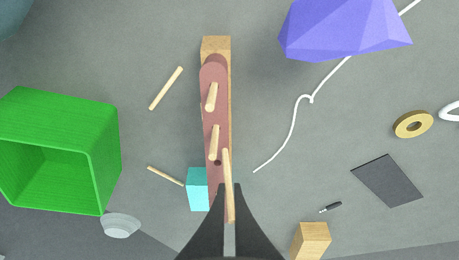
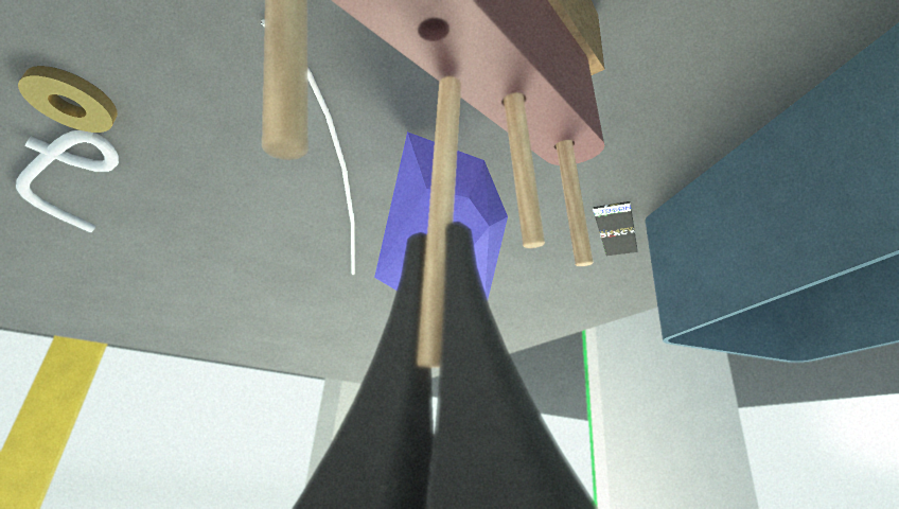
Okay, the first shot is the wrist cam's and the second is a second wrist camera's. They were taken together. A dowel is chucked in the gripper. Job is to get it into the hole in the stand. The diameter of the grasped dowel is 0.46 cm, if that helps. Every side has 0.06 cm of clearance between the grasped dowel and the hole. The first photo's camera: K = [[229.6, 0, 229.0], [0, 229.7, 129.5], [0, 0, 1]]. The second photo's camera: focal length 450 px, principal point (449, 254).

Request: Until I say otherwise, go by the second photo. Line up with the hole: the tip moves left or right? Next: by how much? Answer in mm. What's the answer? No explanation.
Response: 2 mm left
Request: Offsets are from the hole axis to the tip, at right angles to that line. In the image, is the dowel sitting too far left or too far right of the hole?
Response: Right
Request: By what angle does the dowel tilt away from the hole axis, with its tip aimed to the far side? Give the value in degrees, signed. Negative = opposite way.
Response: 3
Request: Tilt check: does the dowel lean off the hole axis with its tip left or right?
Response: right
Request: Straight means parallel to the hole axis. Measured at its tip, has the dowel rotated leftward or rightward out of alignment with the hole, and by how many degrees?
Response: Rightward, 8°
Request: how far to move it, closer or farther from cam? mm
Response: closer, 14 mm
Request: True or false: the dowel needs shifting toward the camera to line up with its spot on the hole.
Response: True
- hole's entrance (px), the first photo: (217, 163)
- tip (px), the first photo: (224, 150)
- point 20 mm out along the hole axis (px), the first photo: (216, 180)
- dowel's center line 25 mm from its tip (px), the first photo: (227, 175)
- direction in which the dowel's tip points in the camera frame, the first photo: [-0.08, -0.58, 0.81]
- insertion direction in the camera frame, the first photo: [0.01, -0.48, 0.88]
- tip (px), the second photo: (450, 83)
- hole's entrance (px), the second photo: (433, 29)
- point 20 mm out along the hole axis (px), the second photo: (442, 129)
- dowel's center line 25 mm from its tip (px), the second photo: (442, 193)
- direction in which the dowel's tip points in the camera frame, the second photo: [0.06, -0.95, 0.30]
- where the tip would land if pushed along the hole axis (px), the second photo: (449, 76)
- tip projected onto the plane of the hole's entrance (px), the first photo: (224, 148)
